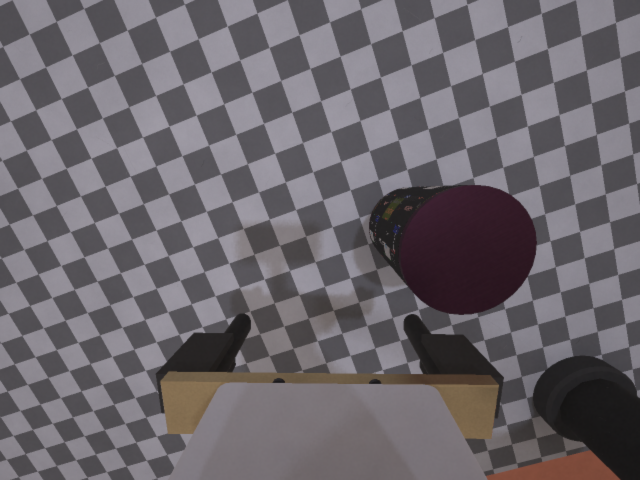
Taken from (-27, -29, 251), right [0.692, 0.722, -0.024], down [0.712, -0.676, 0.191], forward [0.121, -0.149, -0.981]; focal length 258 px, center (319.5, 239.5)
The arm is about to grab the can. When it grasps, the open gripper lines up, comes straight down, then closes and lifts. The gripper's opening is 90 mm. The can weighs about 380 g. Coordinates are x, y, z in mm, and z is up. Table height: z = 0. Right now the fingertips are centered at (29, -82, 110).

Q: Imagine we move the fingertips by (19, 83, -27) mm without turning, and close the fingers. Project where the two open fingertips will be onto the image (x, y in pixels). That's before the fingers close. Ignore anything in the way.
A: (368, 242) and (507, 242)

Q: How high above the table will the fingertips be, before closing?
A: 83 mm

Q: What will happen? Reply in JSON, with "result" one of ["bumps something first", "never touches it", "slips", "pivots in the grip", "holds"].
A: {"result": "holds"}

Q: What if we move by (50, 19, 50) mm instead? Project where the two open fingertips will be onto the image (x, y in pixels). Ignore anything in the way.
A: (334, 434) and (554, 438)

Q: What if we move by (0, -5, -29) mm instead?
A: (257, 307) and (385, 307)
